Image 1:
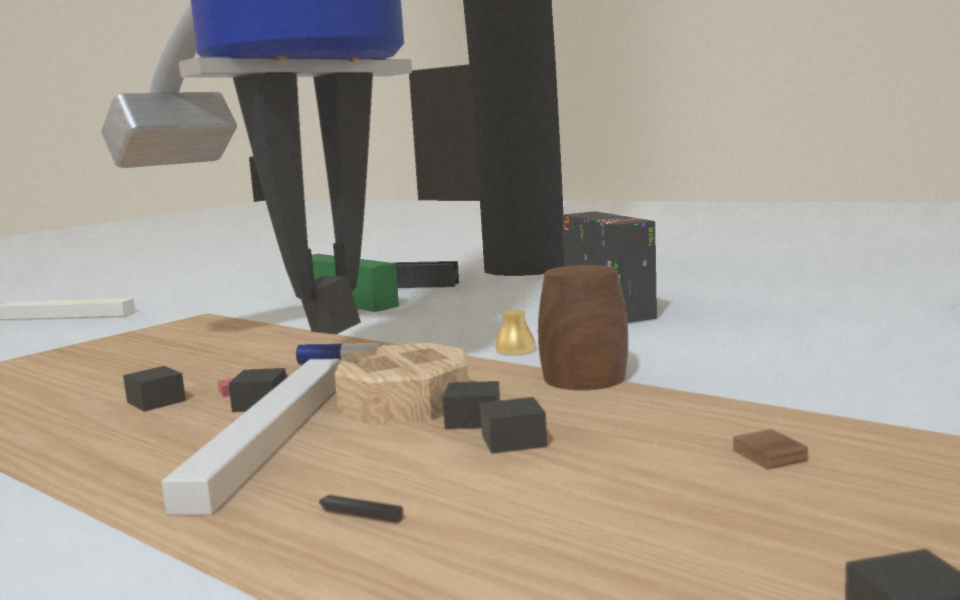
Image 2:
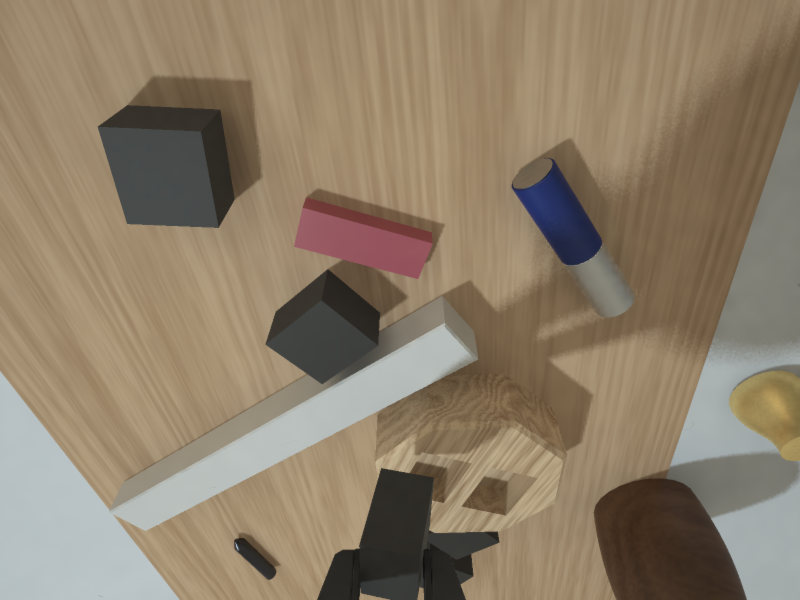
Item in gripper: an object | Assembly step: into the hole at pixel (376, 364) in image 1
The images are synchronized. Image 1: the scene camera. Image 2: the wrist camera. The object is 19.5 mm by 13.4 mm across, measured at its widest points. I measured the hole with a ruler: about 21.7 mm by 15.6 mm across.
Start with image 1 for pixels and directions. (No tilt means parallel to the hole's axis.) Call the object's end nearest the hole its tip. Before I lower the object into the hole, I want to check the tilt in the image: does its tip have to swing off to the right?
No
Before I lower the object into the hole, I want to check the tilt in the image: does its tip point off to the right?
Yes
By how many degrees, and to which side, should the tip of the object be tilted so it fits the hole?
12° to the left
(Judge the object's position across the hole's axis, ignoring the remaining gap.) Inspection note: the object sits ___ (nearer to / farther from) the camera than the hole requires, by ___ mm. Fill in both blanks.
Farther from, 7.8 mm
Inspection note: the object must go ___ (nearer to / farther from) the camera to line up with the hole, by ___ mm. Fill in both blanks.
Nearer to, 7.8 mm
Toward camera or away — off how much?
7.8 mm away from the camera.
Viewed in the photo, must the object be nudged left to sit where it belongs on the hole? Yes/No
No
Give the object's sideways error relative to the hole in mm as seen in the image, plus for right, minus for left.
-15.8 mm
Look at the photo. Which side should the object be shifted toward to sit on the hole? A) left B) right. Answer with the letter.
B
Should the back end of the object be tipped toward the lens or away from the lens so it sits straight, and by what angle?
Away from the lens, 3°
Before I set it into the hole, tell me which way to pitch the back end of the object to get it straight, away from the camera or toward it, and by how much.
Away from the camera by 3°
